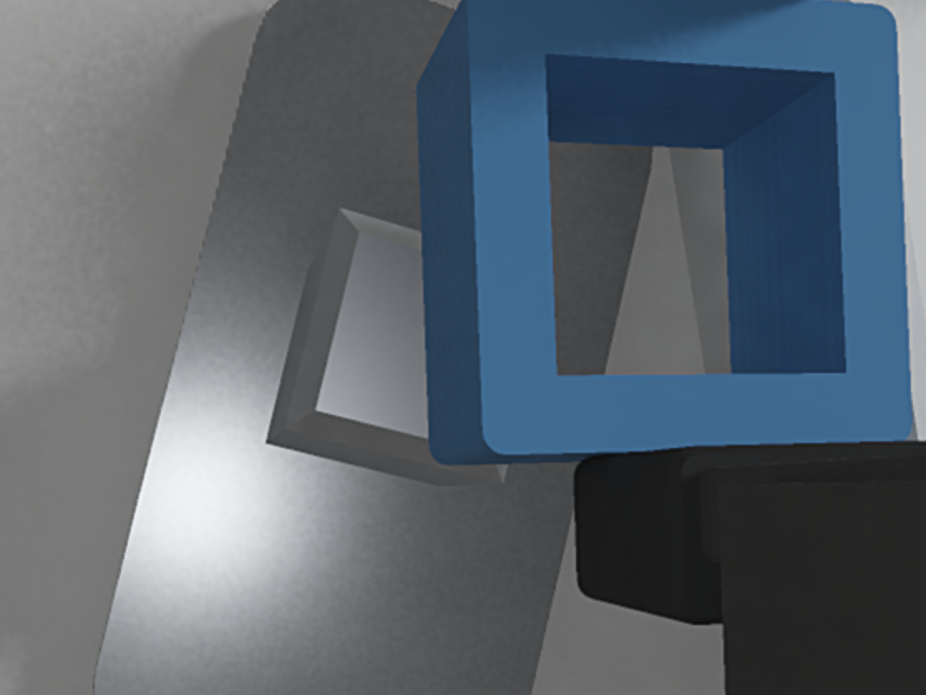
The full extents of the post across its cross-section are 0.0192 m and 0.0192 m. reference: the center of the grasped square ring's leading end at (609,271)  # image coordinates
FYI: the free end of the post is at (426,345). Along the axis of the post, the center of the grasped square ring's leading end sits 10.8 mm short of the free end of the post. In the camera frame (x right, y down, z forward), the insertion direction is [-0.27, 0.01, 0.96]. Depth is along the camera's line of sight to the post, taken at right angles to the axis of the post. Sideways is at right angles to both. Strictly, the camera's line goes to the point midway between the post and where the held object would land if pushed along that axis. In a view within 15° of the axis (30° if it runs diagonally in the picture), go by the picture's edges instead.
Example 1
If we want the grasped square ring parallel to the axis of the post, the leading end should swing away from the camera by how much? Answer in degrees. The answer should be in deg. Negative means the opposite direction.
1
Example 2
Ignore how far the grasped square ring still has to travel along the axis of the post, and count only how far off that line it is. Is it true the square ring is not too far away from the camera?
No
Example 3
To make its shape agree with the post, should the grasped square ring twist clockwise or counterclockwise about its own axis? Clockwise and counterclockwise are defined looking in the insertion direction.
clockwise
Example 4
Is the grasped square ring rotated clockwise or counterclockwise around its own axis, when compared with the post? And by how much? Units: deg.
15° counterclockwise
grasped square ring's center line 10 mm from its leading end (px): (654,245)
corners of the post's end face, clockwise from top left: (359,232), (532,283), (492,454), (315,410)
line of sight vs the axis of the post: 12°
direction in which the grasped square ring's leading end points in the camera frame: [-0.27, 0.02, 0.96]
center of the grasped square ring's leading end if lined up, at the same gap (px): (451,328)
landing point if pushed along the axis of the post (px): (569,293)
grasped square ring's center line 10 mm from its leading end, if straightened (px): (653,247)
